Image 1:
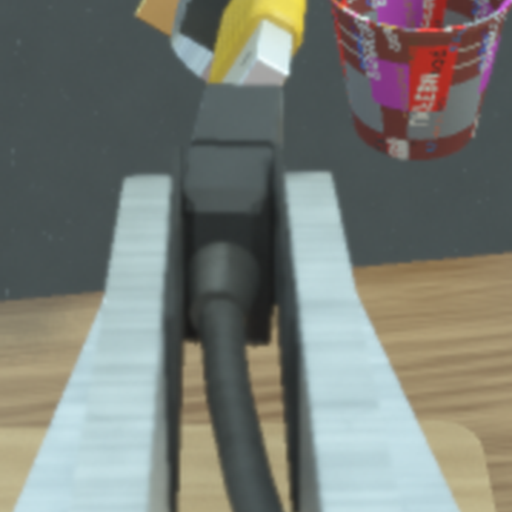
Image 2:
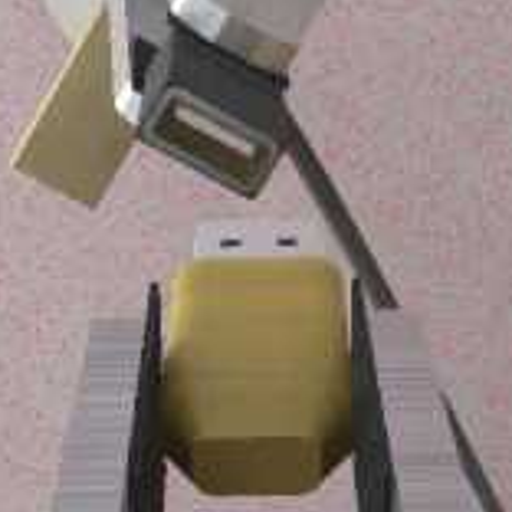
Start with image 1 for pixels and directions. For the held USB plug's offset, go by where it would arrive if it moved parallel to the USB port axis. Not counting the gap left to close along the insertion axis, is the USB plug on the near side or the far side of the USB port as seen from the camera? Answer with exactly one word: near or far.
far
